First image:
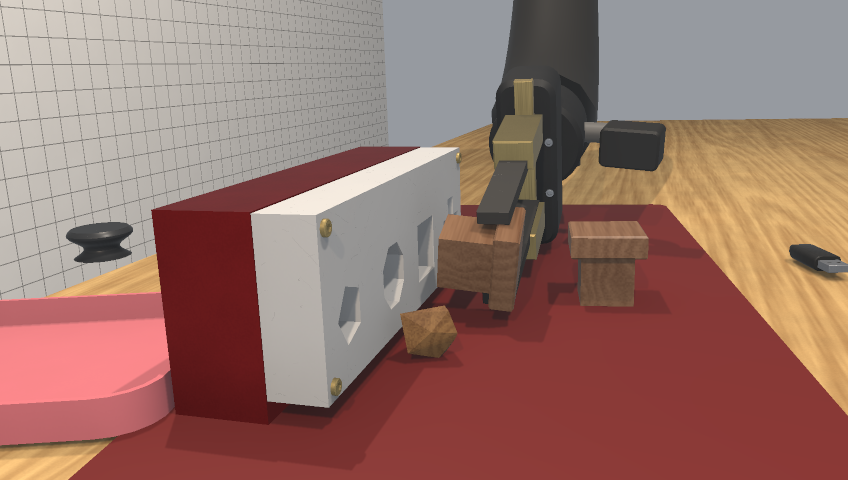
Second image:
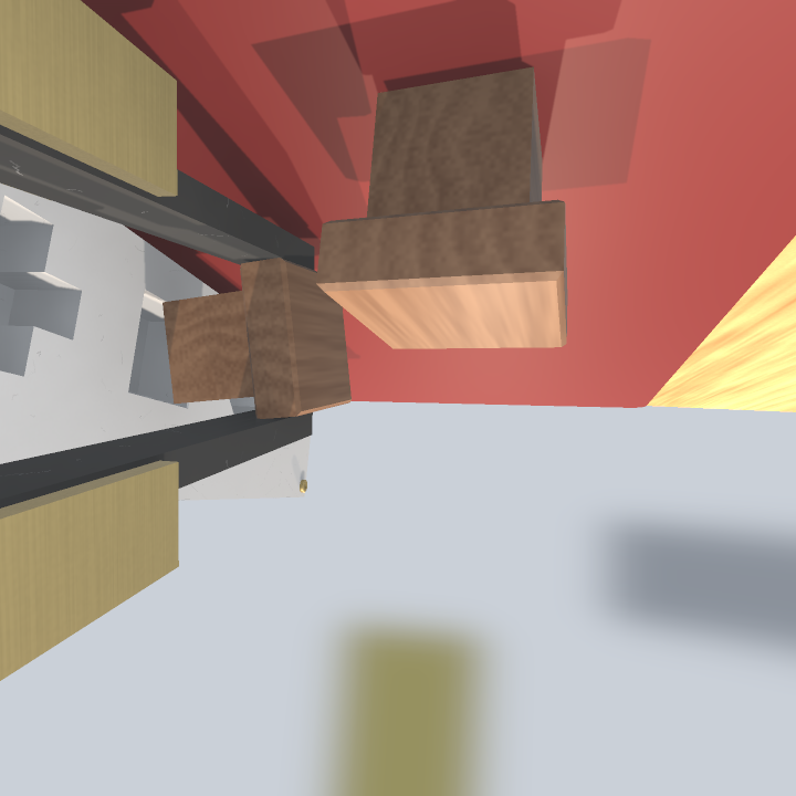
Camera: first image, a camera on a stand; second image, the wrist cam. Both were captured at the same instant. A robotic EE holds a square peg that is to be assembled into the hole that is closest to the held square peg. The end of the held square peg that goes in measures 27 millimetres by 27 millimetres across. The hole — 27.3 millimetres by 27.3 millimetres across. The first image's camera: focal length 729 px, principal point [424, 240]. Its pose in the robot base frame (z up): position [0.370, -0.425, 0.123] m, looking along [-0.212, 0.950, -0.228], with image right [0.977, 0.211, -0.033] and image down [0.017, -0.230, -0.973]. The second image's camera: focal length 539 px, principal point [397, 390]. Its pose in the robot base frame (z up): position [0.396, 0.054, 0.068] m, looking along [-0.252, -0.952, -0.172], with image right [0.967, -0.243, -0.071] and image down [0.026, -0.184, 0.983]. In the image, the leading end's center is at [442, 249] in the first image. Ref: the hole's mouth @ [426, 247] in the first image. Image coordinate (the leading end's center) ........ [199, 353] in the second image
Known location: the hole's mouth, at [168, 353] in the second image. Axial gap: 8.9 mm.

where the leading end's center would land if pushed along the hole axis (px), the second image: [171, 352]

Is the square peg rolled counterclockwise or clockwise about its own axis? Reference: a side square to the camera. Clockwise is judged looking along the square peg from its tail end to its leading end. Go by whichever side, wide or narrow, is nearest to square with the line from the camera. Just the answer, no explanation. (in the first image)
counterclockwise

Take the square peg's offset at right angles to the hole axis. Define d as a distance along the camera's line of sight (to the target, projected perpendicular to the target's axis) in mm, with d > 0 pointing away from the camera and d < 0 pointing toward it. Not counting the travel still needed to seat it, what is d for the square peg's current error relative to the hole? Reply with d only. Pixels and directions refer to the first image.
-1.3

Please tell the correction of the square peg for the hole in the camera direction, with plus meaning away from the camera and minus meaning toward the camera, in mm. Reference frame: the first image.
+1.3 mm
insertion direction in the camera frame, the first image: [-0.96, -0.03, 0.28]
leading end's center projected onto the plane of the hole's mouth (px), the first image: [425, 249]
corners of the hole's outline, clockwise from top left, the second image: [145, 291], [199, 322], [187, 407], [129, 391]

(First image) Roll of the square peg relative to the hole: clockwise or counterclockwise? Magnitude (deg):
14.1° counterclockwise
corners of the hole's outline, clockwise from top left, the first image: [417, 226], [432, 215], [434, 266], [419, 281]
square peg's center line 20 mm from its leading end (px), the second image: [261, 346]

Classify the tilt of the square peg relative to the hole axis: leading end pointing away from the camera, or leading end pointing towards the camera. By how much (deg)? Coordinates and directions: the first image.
6.8° towards

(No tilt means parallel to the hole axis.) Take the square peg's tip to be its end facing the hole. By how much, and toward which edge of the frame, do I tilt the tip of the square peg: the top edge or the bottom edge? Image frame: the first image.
4.5° toward the bottom edge
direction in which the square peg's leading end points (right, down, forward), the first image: [-0.98, -0.11, 0.16]

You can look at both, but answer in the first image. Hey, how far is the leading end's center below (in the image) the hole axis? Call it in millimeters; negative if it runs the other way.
0.9
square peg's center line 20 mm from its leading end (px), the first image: [482, 254]

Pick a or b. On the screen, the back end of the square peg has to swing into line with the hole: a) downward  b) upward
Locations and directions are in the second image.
a

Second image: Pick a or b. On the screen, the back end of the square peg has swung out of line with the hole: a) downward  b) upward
b
